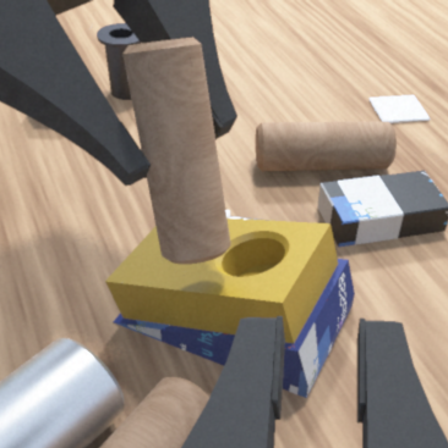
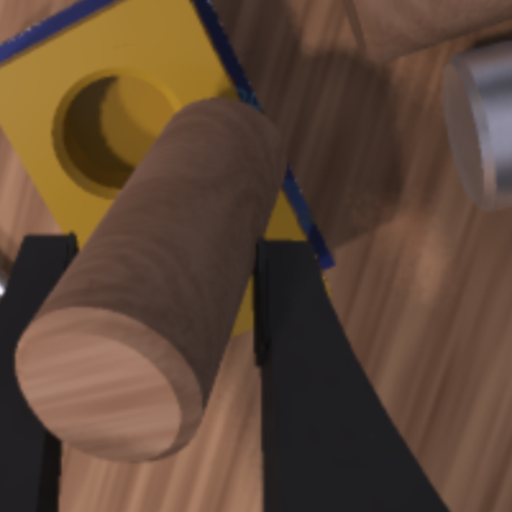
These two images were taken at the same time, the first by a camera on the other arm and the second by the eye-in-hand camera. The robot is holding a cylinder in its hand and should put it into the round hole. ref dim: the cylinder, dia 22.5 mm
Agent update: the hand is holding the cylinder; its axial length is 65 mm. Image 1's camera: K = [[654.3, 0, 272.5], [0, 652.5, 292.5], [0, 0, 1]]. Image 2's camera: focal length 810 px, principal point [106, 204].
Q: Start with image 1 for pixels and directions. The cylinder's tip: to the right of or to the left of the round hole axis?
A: Left
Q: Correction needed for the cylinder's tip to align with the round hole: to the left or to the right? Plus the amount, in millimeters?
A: Right, 17.4 mm
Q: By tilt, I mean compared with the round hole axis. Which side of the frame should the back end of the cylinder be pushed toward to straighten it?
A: Left
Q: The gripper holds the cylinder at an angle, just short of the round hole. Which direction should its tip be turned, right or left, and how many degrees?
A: Right, 9 degrees
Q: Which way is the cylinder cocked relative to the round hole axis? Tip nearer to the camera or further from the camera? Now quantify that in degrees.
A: Nearer, 15°
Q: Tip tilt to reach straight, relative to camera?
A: 15° away from the camera.
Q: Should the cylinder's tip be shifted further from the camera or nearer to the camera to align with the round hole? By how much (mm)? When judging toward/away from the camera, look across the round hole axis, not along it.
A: Further, 8.1 mm
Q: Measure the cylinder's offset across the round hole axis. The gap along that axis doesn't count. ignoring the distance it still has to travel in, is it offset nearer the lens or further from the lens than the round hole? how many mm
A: nearer the lens, 8.1 mm
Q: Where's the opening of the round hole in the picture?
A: [251, 252]
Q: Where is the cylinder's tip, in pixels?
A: [197, 254]
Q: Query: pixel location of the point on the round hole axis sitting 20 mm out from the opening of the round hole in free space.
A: [237, 203]
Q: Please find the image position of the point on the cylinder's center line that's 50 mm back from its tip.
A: [170, 94]
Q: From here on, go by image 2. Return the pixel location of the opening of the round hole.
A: [119, 135]
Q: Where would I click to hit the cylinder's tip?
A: [224, 153]
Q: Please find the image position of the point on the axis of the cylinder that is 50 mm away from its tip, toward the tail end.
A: [139, 321]
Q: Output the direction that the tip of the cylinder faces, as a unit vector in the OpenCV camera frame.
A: [0.33, -0.48, 0.81]
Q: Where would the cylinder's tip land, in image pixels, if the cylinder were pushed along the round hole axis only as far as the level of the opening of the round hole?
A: [221, 136]
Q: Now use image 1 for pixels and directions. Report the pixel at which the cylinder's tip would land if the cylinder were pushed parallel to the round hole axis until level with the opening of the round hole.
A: [207, 281]
